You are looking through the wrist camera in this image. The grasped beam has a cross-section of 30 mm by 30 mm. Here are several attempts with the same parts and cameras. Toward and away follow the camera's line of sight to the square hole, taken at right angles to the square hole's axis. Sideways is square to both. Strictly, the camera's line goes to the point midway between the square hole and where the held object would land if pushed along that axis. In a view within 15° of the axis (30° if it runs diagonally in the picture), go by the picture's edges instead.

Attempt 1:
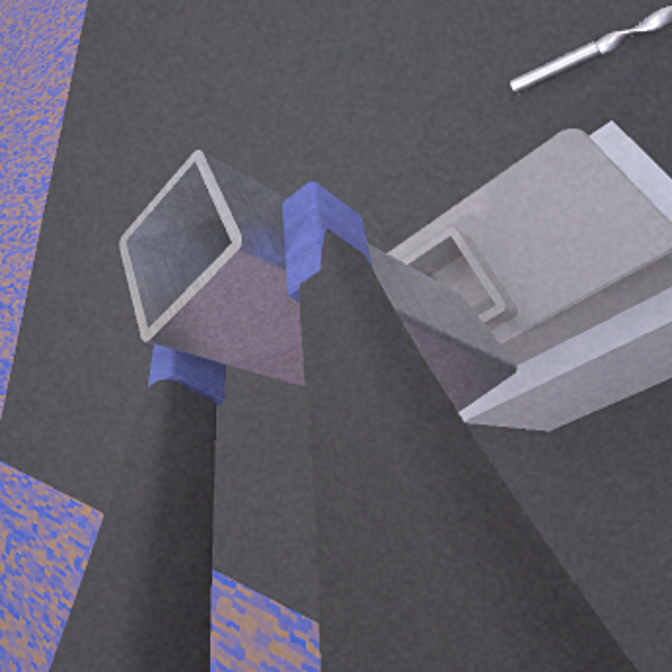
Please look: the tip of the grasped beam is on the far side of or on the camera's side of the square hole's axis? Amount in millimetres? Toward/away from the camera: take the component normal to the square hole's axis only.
24.5 mm to the camera's side

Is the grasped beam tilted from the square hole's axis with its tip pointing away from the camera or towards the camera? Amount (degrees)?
3 degrees towards

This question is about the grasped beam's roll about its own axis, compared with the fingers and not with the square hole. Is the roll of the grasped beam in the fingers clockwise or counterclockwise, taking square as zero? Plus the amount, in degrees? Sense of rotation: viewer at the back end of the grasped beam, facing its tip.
11 degrees counterclockwise
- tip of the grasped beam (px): [447, 357]

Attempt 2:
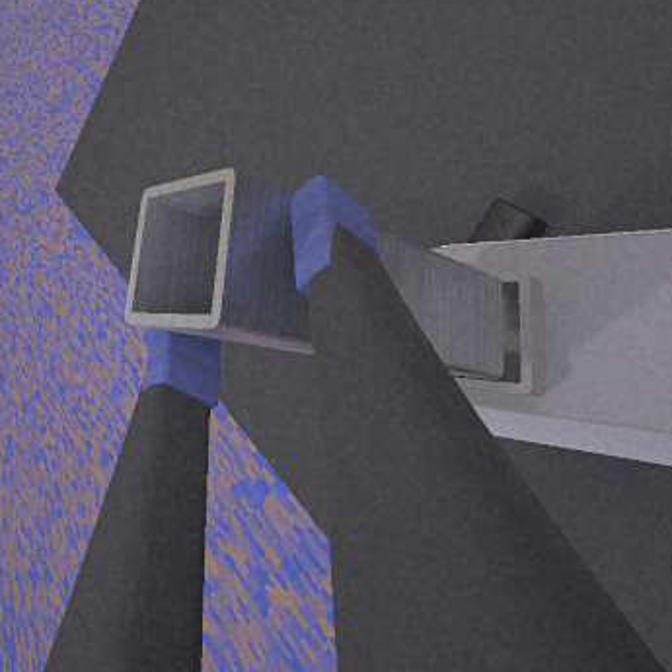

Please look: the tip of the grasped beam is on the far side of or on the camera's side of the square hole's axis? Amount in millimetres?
0.1 mm to the far side

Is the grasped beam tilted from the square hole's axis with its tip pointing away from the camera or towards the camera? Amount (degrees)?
0 degrees

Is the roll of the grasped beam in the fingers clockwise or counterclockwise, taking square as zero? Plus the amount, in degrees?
28 degrees clockwise
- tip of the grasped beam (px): [452, 325]

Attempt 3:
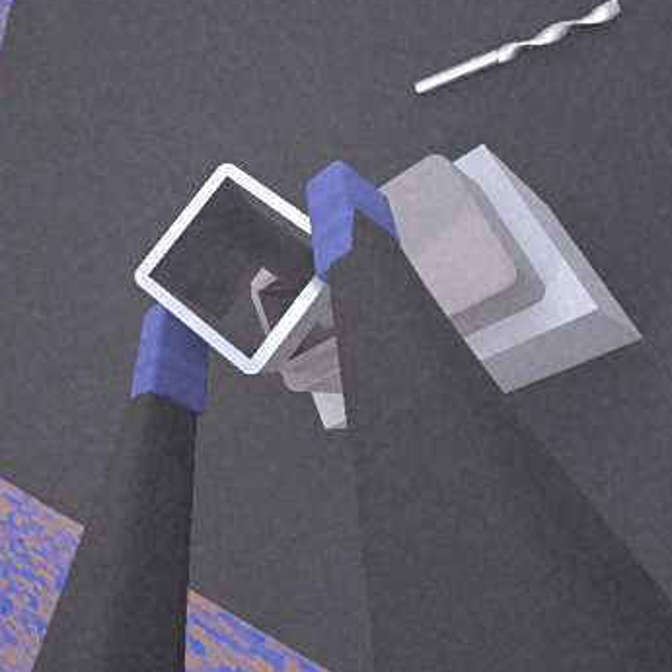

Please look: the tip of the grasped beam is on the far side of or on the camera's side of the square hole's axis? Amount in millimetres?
5.4 mm to the far side

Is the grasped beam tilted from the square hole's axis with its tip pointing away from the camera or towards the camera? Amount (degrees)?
32 degrees away

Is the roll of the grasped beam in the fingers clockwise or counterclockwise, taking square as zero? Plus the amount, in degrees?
22 degrees counterclockwise
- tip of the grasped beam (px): [269, 314]

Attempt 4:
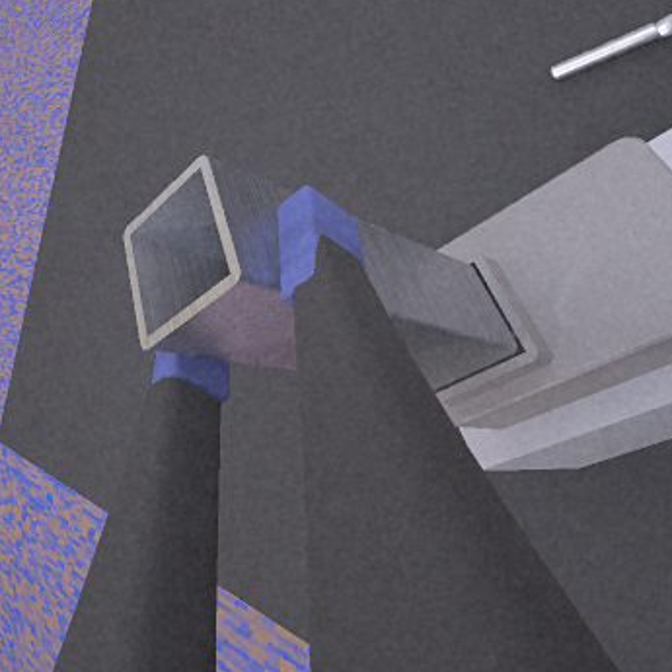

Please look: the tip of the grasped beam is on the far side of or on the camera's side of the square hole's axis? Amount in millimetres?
0.0 mm

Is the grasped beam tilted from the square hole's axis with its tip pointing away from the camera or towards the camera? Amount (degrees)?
0 degrees

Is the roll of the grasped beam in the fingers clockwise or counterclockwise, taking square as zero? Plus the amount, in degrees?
0 degrees
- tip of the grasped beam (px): [450, 326]

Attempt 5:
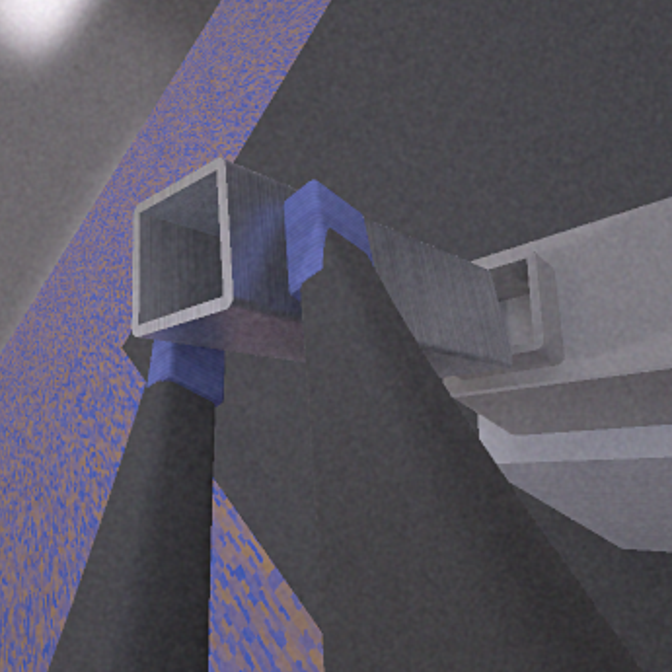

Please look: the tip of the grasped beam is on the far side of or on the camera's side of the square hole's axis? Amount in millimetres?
11.7 mm to the camera's side

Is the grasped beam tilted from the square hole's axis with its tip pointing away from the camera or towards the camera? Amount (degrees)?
19 degrees away

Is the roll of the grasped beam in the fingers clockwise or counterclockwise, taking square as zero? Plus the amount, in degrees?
15 degrees clockwise
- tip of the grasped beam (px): [452, 325]
